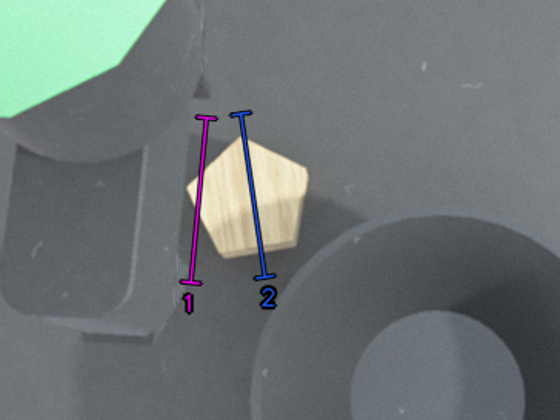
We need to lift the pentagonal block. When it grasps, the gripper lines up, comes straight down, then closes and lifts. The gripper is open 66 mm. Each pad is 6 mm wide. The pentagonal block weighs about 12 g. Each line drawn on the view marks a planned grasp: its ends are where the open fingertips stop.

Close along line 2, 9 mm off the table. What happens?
It's held firmly, and lifts cleanly.
